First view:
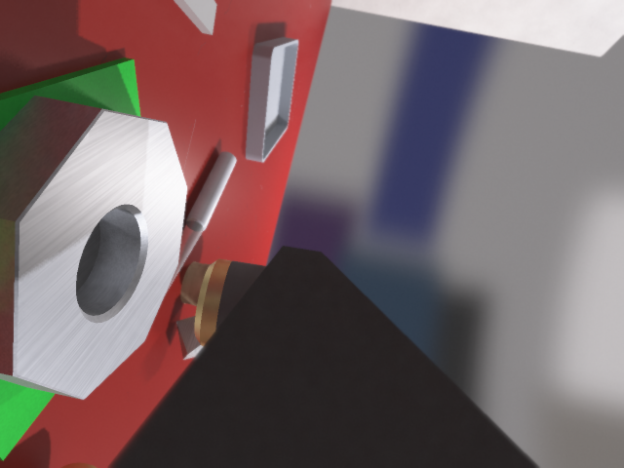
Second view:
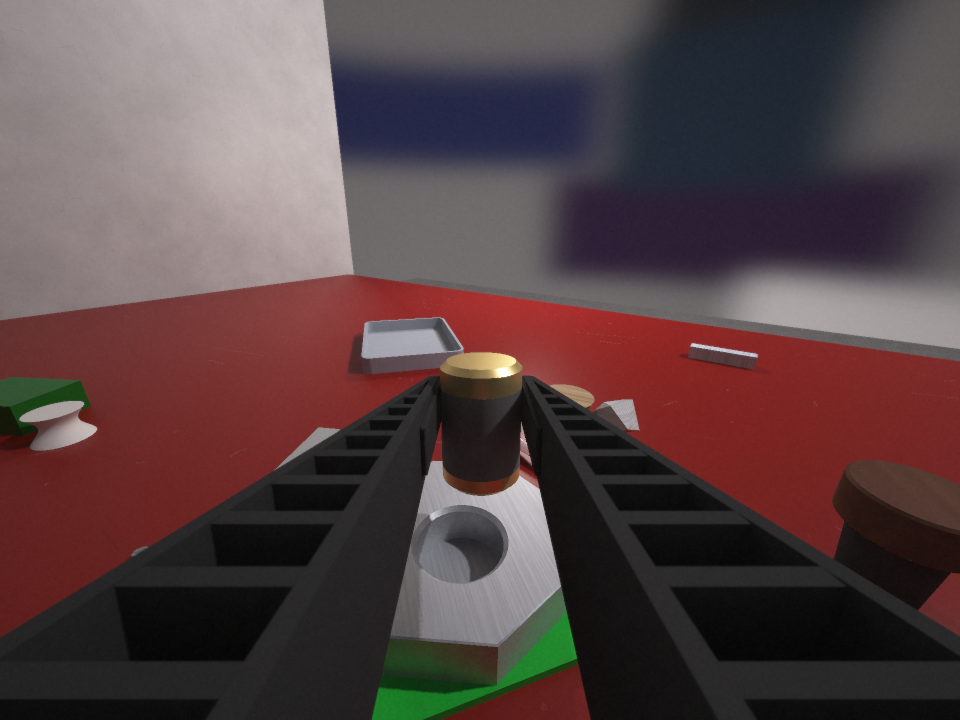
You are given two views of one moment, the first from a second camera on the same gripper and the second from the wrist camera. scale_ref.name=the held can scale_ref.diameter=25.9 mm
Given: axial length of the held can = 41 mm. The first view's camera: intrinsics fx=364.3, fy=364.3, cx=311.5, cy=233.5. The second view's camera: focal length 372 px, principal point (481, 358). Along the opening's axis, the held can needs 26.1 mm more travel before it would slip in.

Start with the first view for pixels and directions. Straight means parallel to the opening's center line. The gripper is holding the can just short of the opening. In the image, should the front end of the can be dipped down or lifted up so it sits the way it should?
up
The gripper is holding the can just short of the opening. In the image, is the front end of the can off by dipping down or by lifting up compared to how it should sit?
down
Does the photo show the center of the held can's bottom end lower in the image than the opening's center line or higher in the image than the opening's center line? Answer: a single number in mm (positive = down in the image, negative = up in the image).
5.5
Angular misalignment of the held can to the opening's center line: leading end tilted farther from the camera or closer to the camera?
closer
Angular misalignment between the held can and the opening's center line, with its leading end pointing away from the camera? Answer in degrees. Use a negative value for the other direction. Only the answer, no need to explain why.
-6
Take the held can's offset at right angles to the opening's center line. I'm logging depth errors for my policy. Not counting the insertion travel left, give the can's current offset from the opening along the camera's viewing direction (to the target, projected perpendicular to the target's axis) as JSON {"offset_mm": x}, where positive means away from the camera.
{"offset_mm": 5.4}
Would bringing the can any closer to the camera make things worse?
No
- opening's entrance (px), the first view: (117, 262)
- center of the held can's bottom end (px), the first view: (204, 300)
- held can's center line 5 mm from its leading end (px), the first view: (221, 302)
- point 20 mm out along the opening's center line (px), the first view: (184, 276)
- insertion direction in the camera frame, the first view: [-0.98, -0.20, 0.02]
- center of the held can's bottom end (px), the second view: (481, 476)
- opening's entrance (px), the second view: (460, 539)
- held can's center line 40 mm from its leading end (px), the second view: (481, 362)
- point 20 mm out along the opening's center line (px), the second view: (459, 495)
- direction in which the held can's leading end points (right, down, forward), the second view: [0.00, 0.97, 0.24]
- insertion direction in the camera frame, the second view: [-0.01, 0.94, 0.35]
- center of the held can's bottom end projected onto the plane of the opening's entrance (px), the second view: (480, 535)
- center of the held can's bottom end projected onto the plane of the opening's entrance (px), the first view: (120, 282)
